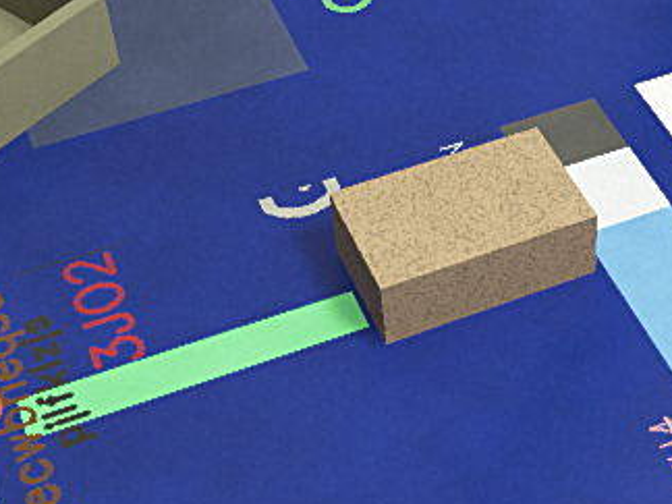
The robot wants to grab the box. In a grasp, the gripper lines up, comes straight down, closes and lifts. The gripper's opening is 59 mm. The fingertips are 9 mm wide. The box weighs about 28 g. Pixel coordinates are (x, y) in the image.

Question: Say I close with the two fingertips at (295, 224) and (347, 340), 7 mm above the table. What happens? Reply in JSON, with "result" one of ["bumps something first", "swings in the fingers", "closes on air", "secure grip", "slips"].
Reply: {"result": "closes on air"}
